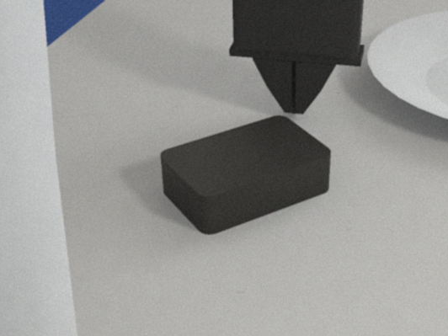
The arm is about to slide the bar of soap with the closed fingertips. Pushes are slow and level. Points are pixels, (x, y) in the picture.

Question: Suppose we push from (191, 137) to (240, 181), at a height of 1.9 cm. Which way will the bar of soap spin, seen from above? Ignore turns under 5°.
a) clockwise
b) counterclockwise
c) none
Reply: b
